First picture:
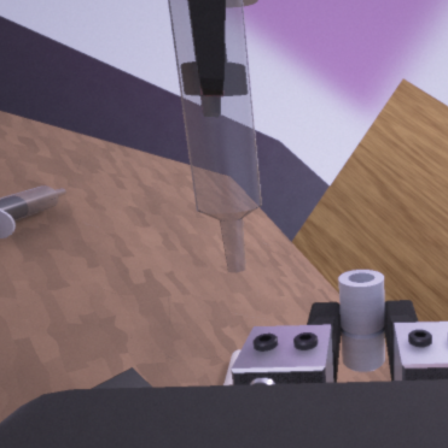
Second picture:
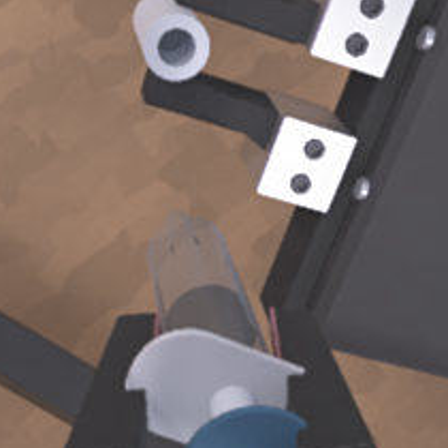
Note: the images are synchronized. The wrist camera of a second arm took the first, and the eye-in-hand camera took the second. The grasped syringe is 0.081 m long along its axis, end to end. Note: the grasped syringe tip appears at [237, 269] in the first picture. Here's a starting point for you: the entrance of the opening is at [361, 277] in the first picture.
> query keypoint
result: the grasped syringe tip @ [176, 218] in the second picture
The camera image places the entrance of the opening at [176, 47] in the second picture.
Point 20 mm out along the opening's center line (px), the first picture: [359, 208]
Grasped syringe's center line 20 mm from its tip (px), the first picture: [228, 192]
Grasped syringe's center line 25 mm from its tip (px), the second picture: [192, 273]
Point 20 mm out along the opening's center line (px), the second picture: [190, 74]
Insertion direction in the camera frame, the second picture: [-0.15, -0.43, 0.89]
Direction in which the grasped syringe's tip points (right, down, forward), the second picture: [-0.15, -0.43, 0.89]
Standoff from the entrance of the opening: 7.0 mm
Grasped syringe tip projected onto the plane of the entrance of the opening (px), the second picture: [172, 205]
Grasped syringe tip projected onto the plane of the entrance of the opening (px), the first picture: [239, 294]
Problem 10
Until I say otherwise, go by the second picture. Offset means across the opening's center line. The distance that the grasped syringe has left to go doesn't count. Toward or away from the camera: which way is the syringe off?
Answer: Away from the camera
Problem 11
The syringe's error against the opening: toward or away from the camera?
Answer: Away
